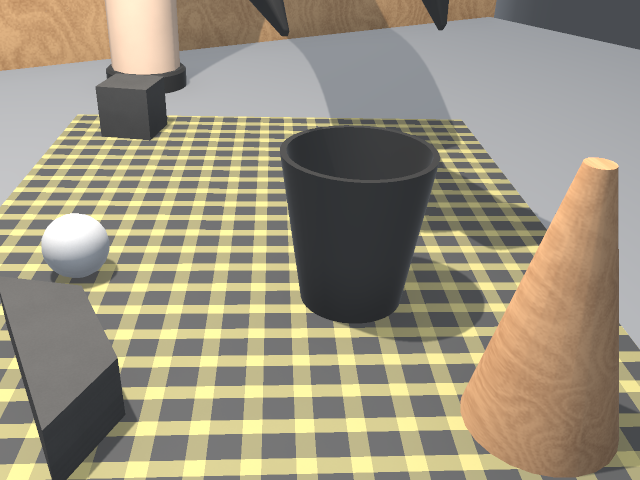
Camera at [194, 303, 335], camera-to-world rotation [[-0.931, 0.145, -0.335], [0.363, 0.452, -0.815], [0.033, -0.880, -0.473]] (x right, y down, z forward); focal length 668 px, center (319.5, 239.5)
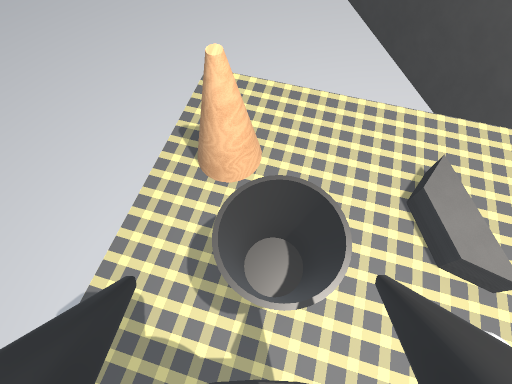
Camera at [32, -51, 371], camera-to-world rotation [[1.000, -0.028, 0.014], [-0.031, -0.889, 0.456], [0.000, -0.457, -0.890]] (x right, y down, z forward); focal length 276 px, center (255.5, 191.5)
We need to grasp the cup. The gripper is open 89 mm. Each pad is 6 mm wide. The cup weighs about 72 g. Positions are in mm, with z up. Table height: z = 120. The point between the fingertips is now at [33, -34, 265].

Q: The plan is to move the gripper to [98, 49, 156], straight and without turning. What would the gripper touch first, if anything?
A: The cup

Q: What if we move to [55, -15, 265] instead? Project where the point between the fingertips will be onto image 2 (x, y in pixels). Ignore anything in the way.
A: [308, 231]

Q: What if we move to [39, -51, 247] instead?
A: [272, 332]

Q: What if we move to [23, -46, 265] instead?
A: [228, 317]

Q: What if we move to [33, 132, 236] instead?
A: [249, 53]

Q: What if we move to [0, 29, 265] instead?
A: [182, 145]

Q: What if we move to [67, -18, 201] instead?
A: [310, 269]

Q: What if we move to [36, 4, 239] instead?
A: [259, 213]

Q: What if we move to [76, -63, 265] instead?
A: [390, 368]
